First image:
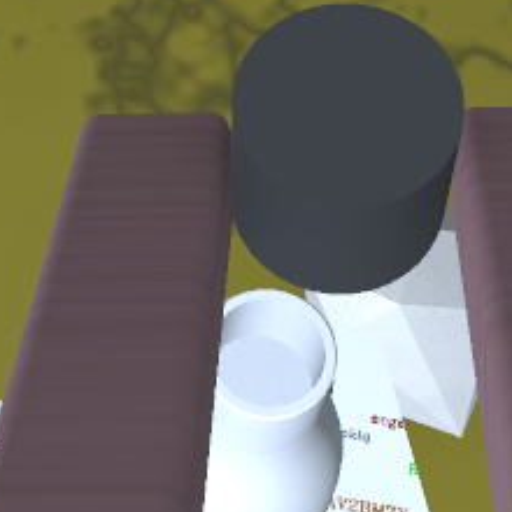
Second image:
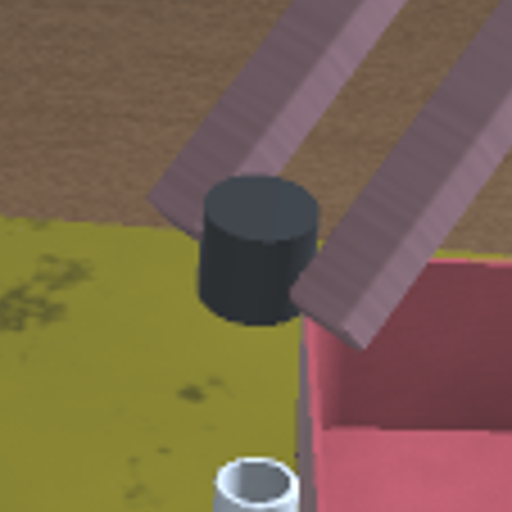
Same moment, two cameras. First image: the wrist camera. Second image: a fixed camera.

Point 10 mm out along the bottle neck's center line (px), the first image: (280, 314)
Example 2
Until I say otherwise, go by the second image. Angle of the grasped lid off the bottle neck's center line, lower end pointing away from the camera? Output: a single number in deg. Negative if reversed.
4
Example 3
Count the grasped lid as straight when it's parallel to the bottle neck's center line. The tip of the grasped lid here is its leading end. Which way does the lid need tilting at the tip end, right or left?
Right
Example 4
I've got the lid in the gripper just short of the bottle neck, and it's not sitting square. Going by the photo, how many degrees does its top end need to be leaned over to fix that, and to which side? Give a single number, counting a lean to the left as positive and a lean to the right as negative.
3°
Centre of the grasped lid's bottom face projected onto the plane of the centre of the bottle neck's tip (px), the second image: (247, 477)
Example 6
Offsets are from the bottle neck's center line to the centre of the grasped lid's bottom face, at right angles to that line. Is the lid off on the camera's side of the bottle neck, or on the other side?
the other side
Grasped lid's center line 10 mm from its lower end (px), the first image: (343, 143)
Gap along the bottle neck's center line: 37.0 mm
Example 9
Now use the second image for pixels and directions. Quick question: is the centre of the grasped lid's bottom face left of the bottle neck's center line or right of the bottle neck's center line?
Left
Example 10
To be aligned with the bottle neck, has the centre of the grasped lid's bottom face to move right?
Yes
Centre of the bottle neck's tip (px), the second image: (256, 481)
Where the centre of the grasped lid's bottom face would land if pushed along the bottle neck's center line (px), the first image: (286, 350)
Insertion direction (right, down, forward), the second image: [-0.01, 0.91, 0.42]
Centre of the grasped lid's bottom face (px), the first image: (337, 196)
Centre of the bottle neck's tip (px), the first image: (268, 352)
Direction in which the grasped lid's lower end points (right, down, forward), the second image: [-0.06, 0.87, 0.48]
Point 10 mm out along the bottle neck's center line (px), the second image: (258, 432)
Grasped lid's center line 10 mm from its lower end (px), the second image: (258, 243)
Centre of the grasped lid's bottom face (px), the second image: (253, 292)
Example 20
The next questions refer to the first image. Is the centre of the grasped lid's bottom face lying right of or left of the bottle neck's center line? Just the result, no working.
Right
